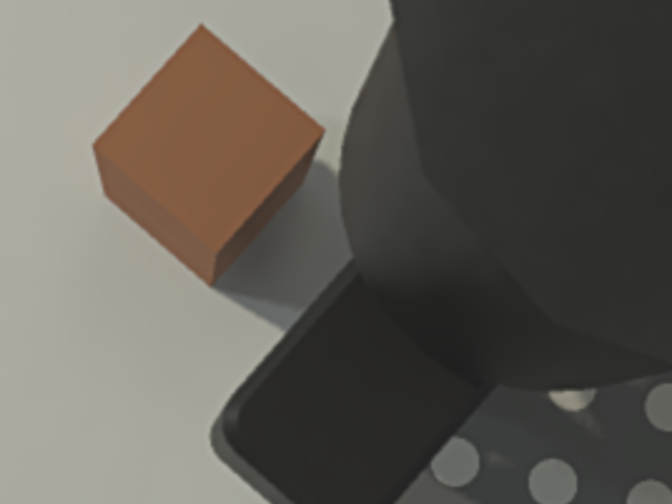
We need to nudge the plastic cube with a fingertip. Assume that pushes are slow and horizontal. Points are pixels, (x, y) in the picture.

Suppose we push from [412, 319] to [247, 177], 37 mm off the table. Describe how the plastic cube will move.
It slides along with almost no turn.
